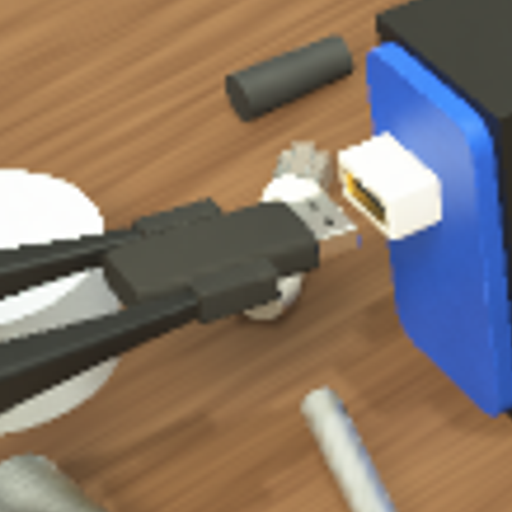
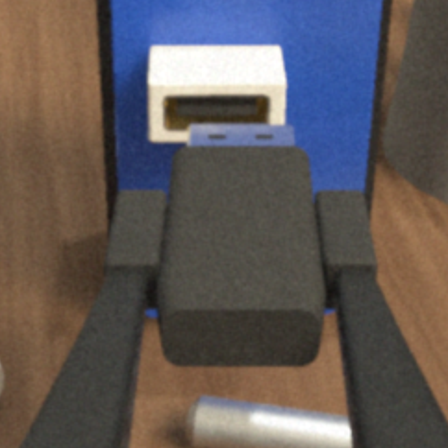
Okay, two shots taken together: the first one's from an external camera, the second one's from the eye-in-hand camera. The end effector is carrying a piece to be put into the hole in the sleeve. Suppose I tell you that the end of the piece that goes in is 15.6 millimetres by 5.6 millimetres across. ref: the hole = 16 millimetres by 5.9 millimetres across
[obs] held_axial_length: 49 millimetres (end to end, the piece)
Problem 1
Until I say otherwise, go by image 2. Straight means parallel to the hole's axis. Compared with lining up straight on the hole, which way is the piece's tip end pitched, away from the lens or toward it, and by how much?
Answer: Away from the lens, 6°
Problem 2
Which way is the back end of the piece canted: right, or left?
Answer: It's canted left.
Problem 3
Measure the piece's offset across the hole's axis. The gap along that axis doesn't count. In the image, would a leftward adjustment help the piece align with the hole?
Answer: Yes
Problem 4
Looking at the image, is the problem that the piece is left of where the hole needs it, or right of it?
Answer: It's right of it.
